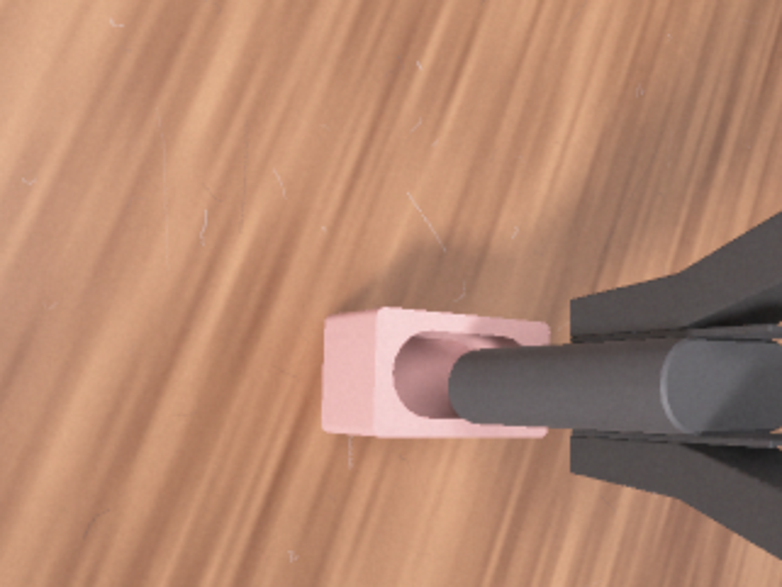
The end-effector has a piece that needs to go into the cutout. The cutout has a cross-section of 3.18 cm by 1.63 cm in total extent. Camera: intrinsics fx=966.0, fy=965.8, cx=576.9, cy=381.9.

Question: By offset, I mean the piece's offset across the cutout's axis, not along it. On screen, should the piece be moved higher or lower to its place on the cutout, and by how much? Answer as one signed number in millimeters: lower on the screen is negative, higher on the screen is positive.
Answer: +2.1 mm
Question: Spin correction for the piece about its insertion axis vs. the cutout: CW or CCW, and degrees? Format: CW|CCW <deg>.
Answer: CW 2.2
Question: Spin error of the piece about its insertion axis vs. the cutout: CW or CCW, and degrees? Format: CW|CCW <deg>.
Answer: CCW 2.2
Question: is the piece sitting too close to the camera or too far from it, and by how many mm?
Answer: too far from the camera, 5.0 mm
